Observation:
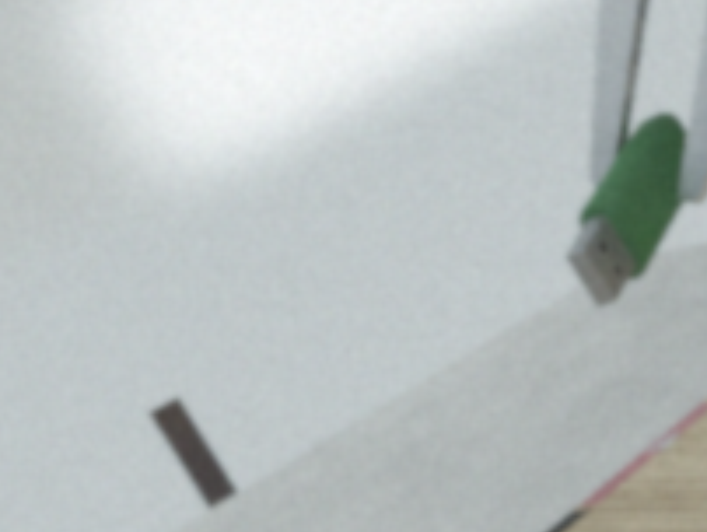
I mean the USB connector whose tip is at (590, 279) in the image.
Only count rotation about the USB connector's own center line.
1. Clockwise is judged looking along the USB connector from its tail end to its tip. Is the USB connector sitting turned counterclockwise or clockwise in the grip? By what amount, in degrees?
Clockwise, 32°
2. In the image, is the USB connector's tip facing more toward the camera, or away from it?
Toward
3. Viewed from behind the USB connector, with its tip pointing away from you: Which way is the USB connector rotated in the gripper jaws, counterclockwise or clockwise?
Clockwise
